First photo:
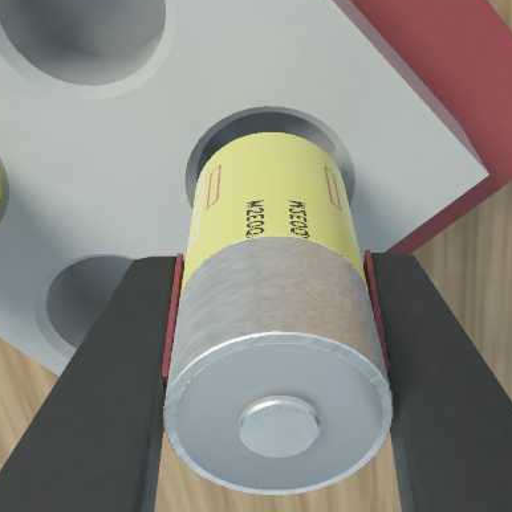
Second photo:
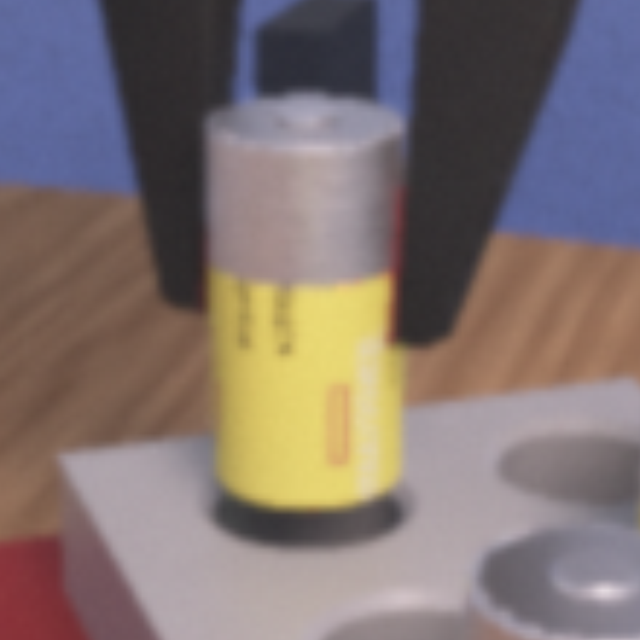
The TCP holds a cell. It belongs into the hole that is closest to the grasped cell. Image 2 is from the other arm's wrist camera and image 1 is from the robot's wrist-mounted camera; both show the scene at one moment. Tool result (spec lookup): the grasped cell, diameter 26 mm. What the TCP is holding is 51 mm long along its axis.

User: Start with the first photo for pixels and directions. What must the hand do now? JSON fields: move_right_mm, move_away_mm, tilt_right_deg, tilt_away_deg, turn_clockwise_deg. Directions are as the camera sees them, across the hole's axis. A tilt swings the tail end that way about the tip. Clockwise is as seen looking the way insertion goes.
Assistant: {"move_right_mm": 0.0, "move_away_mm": -0.2, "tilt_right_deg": -1, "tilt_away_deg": 0, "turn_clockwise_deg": 0}
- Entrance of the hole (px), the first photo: (270, 184)
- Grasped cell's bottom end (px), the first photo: (270, 198)
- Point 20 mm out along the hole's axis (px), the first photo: (271, 247)
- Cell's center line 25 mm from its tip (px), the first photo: (273, 286)
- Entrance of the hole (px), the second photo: (307, 500)
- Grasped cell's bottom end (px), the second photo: (308, 469)
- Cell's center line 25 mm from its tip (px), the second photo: (306, 300)
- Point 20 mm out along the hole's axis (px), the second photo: (308, 367)
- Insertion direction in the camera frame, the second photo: [0.03, 0.89, 0.45]
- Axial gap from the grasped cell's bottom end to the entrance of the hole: 4.7 mm
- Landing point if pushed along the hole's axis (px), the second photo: (308, 499)
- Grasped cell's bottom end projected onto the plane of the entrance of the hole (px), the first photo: (270, 185)
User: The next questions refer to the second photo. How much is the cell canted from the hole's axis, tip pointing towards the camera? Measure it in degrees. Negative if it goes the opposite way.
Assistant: 0
